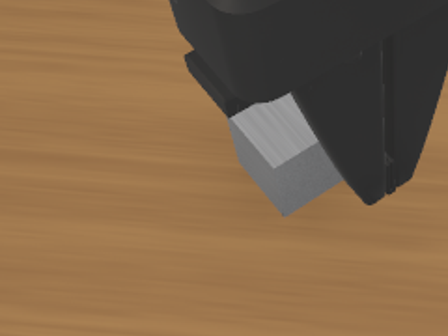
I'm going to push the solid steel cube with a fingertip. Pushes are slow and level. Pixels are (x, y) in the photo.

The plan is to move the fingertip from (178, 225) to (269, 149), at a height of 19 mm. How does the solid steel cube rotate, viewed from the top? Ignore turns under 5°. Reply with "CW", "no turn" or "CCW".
no turn
